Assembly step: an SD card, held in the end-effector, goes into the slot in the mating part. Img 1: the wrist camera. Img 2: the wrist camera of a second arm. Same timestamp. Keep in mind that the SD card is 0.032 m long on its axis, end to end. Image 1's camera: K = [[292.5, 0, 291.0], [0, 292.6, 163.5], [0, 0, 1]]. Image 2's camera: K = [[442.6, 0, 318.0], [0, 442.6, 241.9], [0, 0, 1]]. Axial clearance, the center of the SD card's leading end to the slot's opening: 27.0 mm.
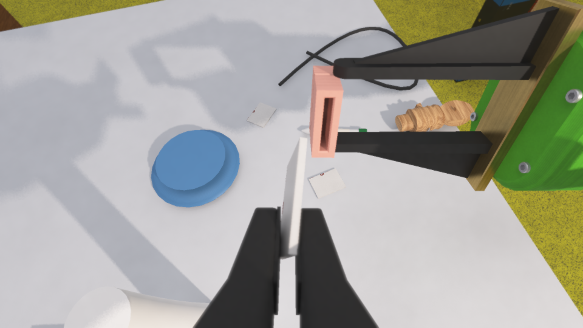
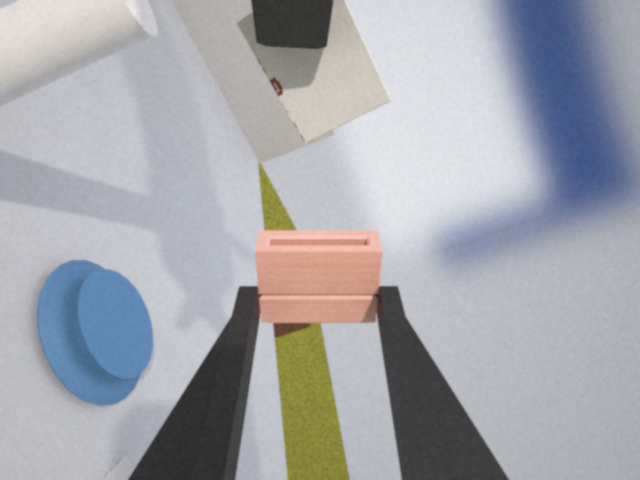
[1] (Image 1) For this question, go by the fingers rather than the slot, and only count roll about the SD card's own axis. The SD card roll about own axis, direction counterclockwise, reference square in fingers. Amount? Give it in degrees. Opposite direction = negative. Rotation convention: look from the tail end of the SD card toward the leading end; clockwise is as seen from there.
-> -9

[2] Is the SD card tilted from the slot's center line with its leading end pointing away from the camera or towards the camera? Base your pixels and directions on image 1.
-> Towards

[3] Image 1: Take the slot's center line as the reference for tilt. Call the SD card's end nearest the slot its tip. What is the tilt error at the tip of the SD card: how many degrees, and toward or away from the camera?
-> 28° toward the camera

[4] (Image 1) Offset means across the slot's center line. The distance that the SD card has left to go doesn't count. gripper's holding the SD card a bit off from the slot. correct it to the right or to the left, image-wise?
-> to the right

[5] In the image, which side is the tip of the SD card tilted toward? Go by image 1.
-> Right

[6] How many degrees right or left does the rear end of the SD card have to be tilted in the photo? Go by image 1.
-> 9° right.

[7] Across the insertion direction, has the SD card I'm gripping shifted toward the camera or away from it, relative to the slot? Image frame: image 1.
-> It has shifted toward the camera.

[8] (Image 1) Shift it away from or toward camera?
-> Away

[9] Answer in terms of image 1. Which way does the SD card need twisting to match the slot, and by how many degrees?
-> Counterclockwise, 10°

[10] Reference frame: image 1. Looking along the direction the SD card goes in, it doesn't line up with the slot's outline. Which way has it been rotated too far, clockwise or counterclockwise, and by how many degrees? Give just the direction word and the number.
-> clockwise 10
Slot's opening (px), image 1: (326, 126)
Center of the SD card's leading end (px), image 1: (296, 153)
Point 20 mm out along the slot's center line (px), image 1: (331, 157)
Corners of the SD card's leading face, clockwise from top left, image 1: (300, 136), (307, 137), (293, 166), (287, 165)
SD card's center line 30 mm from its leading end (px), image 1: (286, 250)
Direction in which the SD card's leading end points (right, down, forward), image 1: [0.10, -0.93, 0.36]
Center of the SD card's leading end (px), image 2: (346, 122)
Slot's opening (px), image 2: (318, 240)
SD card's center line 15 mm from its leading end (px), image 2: (317, 65)
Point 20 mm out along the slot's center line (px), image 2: (318, 168)
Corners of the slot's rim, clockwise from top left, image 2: (270, 236), (366, 236), (367, 244), (269, 244)
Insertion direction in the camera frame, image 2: [0.00, 0.84, 0.55]
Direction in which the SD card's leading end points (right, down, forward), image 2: [0.48, 0.78, 0.40]
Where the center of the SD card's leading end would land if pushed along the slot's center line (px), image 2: (343, 216)
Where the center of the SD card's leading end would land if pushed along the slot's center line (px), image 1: (295, 111)
